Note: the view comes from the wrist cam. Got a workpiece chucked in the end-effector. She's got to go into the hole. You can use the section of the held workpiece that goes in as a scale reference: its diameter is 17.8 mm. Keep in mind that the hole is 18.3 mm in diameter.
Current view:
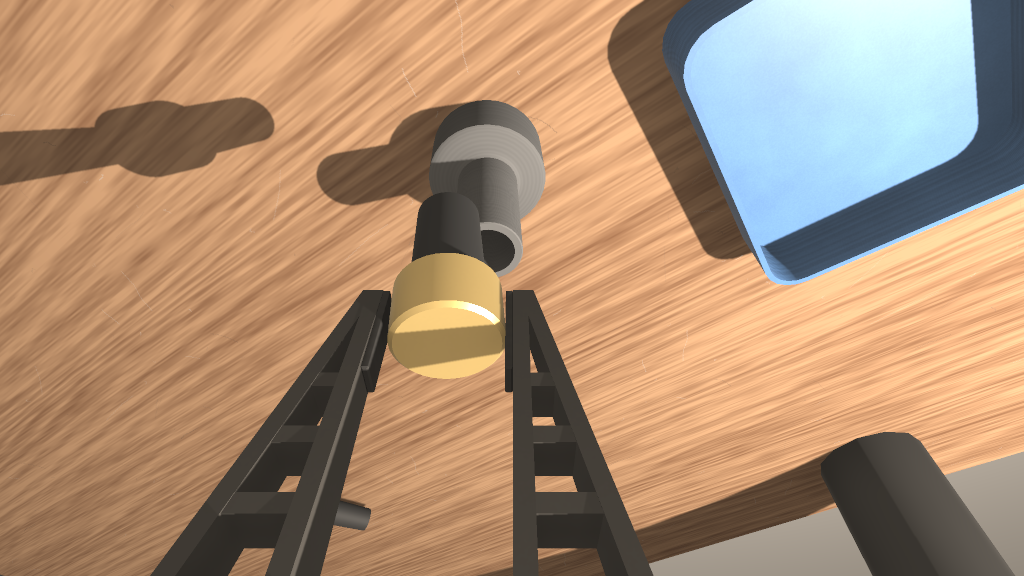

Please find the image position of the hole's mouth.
(487, 252)
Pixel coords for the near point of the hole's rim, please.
(489, 229)
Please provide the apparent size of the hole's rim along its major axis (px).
54
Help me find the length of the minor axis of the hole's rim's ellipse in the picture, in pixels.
43
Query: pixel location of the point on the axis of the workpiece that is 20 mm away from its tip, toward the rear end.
(448, 266)
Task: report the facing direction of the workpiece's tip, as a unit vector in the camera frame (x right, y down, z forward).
[-0.08, -0.69, 0.72]
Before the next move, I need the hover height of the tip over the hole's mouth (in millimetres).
22
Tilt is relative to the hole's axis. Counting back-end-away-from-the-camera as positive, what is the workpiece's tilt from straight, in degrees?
3 degrees
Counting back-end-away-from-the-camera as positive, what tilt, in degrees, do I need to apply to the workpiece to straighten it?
-3 degrees
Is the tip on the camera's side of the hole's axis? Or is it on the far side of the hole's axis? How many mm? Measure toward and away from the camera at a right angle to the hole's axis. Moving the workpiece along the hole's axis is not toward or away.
28 mm to the camera's side
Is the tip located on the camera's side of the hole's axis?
Yes
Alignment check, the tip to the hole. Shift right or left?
Right
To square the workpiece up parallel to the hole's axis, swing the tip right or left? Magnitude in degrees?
3° right
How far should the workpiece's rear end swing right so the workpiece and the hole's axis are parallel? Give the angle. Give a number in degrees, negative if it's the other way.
-3
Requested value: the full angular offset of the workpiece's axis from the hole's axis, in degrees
4
